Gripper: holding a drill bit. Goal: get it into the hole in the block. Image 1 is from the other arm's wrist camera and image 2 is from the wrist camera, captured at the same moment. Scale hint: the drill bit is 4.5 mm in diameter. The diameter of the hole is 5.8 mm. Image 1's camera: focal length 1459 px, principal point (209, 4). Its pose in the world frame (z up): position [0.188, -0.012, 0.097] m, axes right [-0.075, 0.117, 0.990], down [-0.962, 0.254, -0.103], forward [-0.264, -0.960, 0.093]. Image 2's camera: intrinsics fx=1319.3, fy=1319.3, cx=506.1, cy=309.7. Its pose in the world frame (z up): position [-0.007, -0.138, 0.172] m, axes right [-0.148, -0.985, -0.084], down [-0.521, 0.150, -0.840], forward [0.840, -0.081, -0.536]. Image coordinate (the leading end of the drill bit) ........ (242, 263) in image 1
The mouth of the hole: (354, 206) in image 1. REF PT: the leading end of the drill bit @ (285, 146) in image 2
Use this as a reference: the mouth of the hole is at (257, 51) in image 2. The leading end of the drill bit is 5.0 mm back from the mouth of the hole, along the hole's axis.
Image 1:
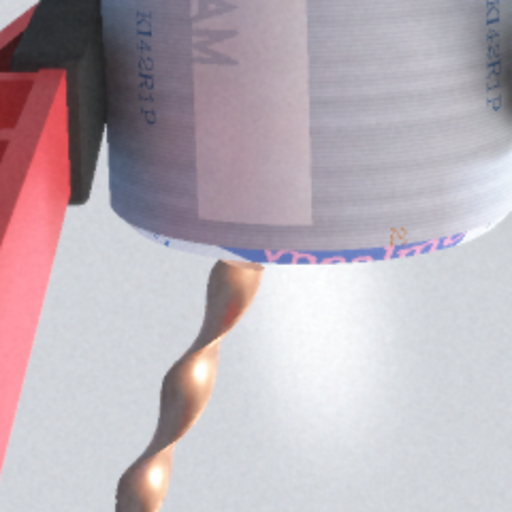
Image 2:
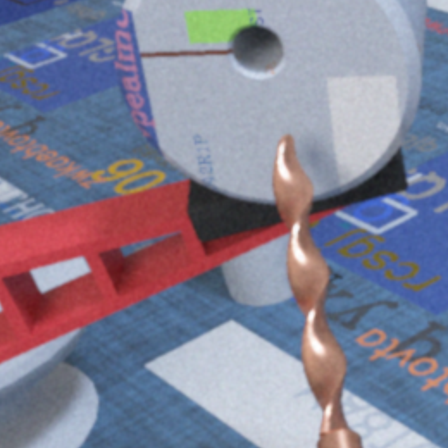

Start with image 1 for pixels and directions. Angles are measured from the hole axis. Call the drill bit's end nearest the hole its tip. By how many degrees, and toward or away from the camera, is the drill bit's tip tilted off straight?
7 degrees, toward the camera.
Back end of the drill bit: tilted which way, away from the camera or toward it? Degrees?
Away from the camera, 7°
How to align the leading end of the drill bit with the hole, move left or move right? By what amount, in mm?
Right, 9.8 mm
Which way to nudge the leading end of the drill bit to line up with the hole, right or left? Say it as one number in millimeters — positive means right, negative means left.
9.8
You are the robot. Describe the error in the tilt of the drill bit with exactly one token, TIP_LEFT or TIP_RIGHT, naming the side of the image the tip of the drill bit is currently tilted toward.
TIP_RIGHT
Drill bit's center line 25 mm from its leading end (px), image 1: (138, 495)
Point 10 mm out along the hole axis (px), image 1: (356, 318)
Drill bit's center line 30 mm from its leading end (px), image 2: (326, 372)
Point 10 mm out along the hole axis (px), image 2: (244, 91)
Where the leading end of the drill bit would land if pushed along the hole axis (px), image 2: (290, 126)
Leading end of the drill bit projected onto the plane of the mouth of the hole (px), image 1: (240, 207)
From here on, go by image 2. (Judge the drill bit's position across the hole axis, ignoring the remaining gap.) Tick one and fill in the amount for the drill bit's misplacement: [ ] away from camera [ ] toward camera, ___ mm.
Away from camera, 7.9 mm
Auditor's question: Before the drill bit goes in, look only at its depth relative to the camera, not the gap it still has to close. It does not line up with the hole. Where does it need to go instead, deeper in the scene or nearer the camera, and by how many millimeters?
Nearer the camera, 7.9 mm
